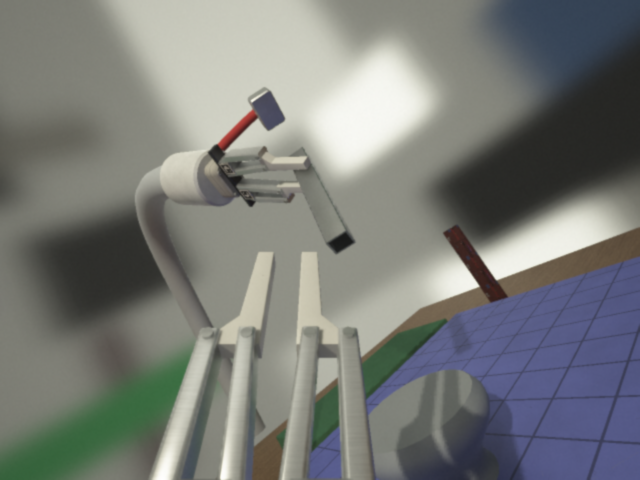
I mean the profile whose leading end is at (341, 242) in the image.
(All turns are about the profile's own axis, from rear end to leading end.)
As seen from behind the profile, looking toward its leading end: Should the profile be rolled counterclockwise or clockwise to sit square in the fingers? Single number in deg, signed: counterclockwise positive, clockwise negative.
+7
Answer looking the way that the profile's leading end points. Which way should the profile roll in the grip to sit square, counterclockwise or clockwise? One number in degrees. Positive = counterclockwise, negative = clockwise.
+7
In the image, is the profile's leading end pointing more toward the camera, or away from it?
Toward
